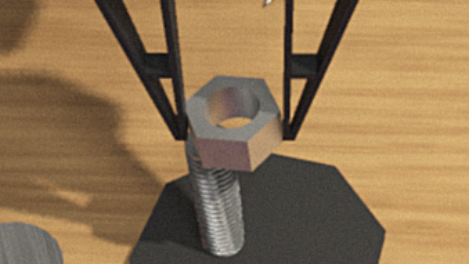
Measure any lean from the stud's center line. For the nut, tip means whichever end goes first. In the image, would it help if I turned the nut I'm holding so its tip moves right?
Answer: No
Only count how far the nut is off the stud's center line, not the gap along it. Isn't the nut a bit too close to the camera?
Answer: Yes
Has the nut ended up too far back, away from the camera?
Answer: No
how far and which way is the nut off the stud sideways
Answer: 8.7 mm right
